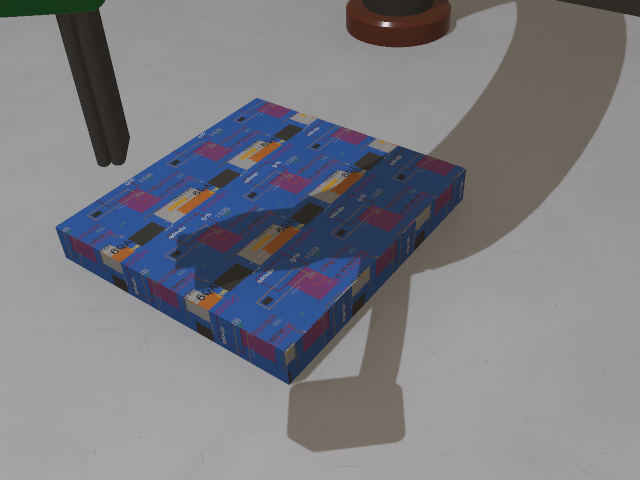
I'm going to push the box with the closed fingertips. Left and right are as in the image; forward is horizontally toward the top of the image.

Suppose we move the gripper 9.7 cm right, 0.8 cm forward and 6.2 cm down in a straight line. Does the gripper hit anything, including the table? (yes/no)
no
